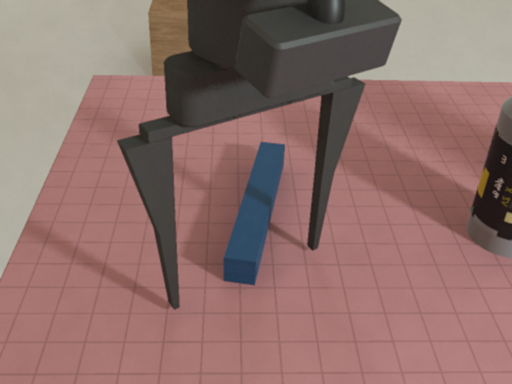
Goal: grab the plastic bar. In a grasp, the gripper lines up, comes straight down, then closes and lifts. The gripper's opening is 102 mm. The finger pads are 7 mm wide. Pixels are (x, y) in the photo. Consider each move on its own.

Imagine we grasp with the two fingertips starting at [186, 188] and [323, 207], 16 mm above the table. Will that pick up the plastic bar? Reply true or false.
true

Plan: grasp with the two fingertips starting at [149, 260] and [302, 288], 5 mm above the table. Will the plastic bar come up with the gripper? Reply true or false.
true

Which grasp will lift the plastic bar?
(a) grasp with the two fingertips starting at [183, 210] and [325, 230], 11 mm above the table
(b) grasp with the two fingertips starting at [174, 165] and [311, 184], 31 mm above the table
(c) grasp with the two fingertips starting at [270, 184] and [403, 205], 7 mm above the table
(a)

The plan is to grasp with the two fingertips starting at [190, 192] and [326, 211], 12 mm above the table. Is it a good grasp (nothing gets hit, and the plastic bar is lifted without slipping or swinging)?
Yes

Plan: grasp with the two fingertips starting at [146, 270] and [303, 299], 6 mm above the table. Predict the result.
The fingers miss it, and close on air.

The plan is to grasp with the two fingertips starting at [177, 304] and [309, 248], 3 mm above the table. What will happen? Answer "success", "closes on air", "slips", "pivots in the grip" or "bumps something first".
slips

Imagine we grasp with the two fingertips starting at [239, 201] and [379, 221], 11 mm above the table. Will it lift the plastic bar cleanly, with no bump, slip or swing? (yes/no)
yes

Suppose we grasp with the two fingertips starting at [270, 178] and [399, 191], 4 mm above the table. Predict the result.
A finger hits the plastic bar on the way in.

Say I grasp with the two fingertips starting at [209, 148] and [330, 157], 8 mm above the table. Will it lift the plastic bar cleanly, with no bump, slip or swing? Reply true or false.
false
